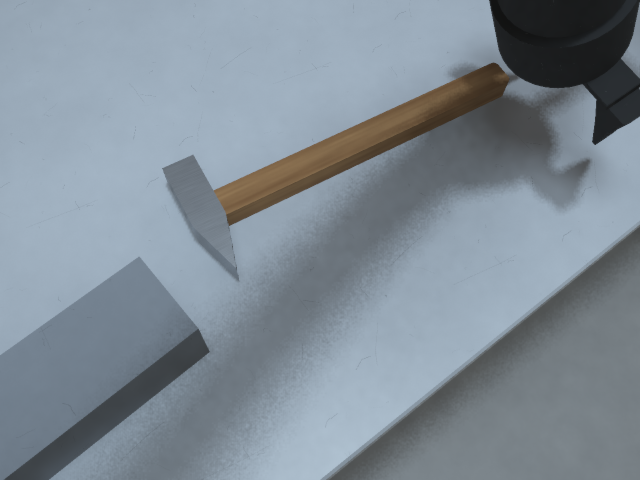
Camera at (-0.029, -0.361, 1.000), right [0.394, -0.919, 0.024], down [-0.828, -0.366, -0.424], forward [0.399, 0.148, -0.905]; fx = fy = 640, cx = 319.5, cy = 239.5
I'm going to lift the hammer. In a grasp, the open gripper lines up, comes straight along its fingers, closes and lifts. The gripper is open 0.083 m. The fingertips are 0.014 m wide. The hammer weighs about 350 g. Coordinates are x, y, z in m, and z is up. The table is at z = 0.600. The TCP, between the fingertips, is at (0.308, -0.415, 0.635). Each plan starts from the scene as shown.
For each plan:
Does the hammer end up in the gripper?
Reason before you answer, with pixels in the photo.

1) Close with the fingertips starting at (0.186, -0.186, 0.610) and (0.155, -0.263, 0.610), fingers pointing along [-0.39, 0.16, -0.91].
Open fingertips: (202, 134) and (281, 206)
Their height above the table: 0.010 m
Way in: clear.
The fingers overlap it by 0.011 m from their tips.
Width at the pads: 0.021 m
Once gripped, the pads press on it head-on.
Weight: about 350 g
Center of mass: (228, 199)
The pads can hold that.
Answer: Yes.

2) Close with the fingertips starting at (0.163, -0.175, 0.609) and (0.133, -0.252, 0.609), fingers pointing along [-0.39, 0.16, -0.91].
Open fingertips: (173, 153) and (251, 227)
Their height above the table: 0.009 m
Way in: clear.
The fingers overlap it by 0.015 m from their tips.
Width at the pads: 0.055 m
Once gripped, the pads press on it about 15° from head-on.
Weight: about 350 g
Center of mass: (228, 199)
The pads can hold that.
Answer: Yes.
